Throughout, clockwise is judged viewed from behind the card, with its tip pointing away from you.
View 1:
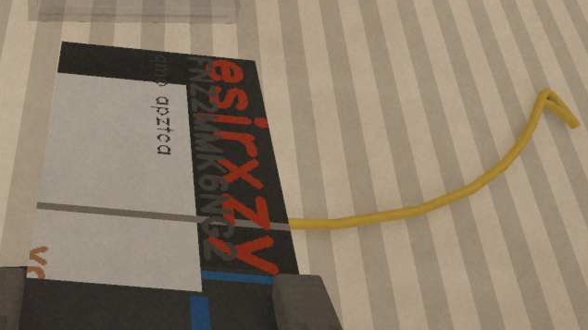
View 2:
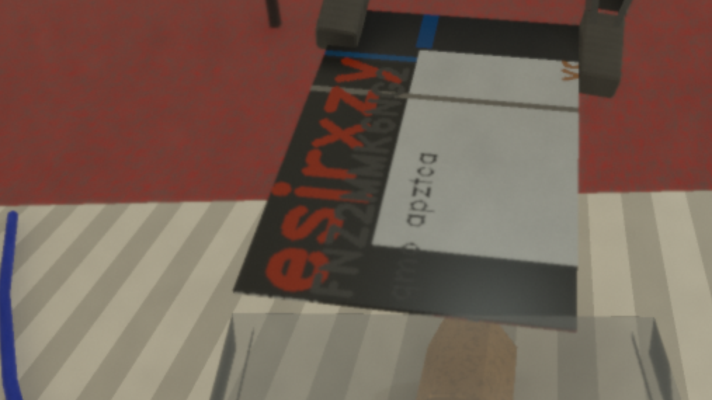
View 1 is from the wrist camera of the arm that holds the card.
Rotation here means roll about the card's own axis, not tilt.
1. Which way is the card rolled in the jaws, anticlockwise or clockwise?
clockwise
